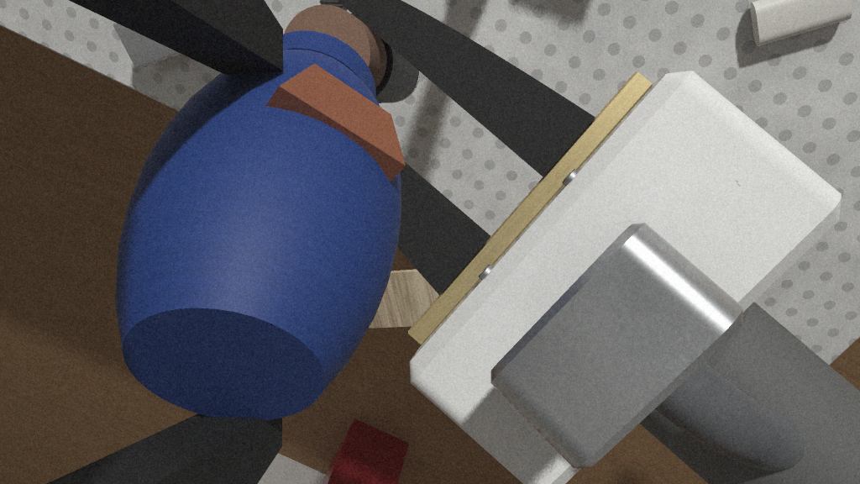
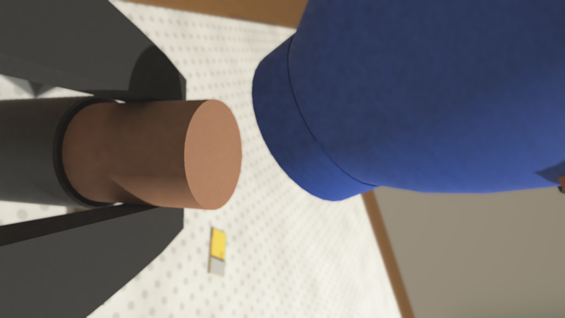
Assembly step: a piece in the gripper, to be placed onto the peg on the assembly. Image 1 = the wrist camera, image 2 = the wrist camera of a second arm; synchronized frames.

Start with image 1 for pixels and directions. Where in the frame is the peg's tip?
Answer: (325, 52)
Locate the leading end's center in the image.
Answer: (314, 89)
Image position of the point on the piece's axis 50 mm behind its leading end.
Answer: (268, 235)
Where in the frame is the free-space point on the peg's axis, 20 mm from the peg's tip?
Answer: (305, 46)
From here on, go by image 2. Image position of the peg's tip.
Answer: (216, 154)
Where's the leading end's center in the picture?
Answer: (313, 124)
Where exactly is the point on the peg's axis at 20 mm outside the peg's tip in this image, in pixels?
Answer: (301, 156)
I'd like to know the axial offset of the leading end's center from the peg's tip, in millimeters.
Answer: 25.0 mm
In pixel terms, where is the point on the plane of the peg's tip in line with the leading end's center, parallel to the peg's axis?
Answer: (195, 125)
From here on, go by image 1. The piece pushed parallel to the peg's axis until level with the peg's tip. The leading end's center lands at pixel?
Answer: (337, 90)
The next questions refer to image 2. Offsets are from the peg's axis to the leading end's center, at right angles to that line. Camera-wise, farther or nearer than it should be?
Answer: Nearer
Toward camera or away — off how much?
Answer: 8.3 mm toward the camera.
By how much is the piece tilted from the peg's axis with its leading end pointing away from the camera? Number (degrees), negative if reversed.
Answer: 21.3
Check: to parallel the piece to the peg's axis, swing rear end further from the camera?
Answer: Yes
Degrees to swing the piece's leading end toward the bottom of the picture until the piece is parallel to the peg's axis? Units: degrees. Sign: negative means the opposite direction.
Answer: -23.0
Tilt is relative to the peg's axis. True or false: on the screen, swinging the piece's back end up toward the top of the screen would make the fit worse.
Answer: True
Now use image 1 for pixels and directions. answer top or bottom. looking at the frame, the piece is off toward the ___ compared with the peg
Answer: bottom
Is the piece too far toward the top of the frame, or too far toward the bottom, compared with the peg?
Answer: Too far toward the bottom
